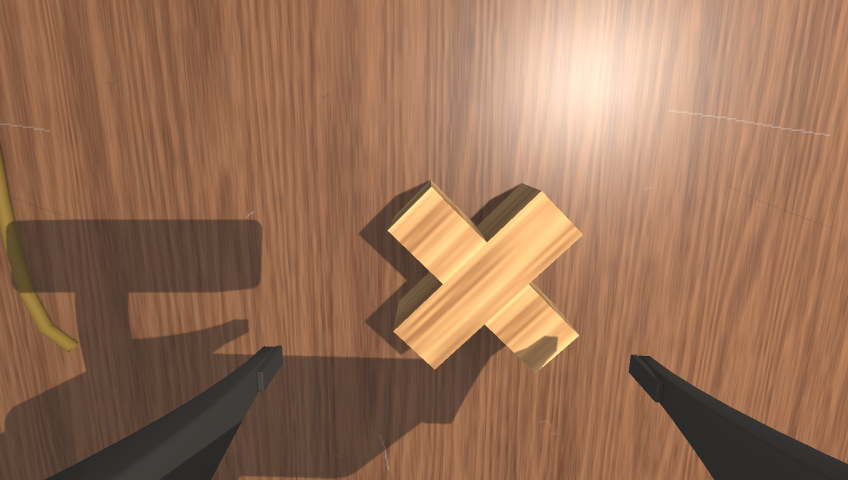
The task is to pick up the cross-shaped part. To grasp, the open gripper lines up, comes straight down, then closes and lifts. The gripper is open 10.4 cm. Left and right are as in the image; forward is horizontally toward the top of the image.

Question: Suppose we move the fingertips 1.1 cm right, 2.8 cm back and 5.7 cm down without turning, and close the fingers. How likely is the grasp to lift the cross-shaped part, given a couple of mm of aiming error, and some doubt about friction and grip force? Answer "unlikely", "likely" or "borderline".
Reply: unlikely

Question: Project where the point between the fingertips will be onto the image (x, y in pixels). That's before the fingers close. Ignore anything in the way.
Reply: [472, 356]

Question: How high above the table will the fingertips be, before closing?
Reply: 1.6 cm
